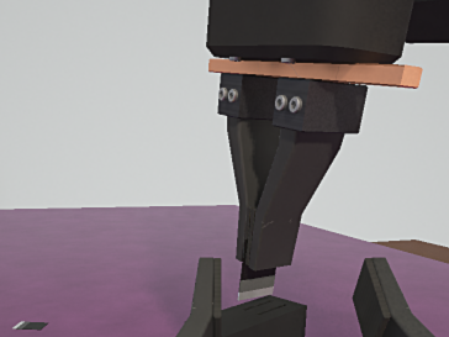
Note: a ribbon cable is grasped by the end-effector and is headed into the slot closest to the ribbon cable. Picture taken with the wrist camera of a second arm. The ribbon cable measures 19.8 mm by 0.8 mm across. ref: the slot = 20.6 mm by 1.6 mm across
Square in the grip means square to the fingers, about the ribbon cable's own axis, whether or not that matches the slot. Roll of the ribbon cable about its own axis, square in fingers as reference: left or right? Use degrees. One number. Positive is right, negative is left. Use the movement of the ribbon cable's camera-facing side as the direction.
0

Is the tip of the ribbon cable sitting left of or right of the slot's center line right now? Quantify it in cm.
left, 0.15 cm

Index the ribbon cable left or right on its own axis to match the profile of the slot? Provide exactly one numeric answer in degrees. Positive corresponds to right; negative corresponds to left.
14

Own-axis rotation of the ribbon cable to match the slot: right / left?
right

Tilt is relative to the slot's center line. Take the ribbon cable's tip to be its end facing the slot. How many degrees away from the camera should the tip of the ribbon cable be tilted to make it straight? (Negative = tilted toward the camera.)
-8°

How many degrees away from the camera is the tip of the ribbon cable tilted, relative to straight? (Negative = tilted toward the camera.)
8°

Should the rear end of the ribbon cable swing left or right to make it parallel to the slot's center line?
left

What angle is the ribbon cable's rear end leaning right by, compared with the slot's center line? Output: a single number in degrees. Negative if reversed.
5
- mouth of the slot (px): (258, 304)
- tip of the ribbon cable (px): (255, 296)
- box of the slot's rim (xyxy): [242, 300, 273, 310]
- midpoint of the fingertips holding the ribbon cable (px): (263, 261)
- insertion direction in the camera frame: [-0.02, 0.97, 0.24]
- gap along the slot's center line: 0.36 cm
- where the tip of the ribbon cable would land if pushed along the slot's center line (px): (255, 304)
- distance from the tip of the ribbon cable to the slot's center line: 0.17 cm
